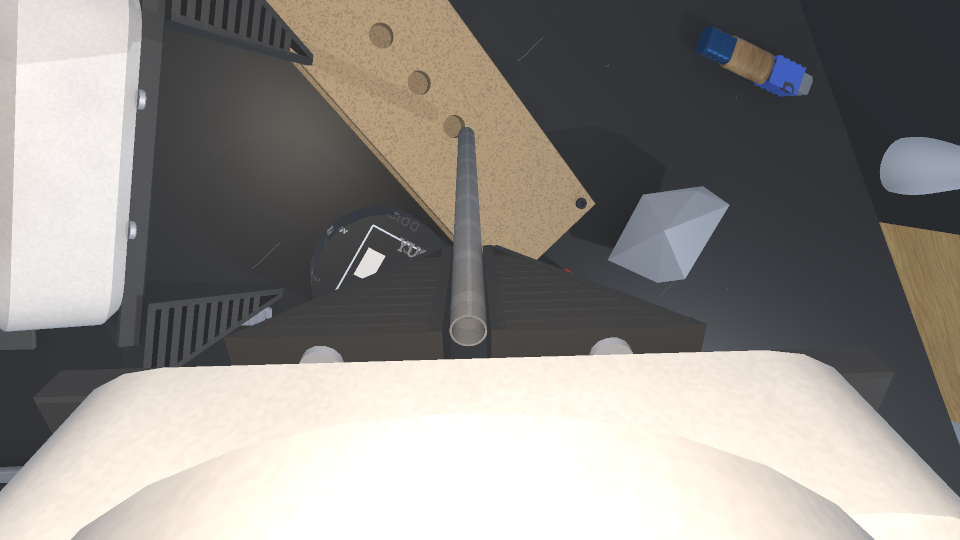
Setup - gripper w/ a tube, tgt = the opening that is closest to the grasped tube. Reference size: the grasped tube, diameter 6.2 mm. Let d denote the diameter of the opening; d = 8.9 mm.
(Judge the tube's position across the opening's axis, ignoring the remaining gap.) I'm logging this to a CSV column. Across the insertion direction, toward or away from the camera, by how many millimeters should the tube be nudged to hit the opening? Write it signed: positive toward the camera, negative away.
2.0
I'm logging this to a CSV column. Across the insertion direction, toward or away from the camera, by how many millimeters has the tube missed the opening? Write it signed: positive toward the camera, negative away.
-2.0
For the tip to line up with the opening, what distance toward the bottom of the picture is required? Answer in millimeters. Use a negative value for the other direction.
-3.1
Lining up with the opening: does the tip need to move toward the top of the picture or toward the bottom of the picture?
up
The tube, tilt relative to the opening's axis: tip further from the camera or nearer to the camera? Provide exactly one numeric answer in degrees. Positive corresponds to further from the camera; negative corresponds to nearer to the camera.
+17
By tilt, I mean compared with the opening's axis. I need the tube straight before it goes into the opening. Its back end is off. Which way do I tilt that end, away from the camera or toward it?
Away from the camera.
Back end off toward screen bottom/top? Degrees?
Toward screen bottom, 14°
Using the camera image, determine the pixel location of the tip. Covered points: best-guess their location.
(466, 134)
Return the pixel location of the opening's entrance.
(454, 126)
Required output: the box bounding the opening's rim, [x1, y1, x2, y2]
[443, 114, 465, 138]
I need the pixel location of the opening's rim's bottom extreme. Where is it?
(454, 138)
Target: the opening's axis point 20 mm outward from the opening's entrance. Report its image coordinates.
(469, 126)
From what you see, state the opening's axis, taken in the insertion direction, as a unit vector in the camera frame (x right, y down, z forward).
[-0.31, -0.23, 0.92]
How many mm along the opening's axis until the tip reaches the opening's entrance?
9.8 mm
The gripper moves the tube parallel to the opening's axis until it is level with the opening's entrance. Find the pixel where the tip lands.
(459, 134)
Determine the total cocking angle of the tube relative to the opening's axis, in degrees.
21°
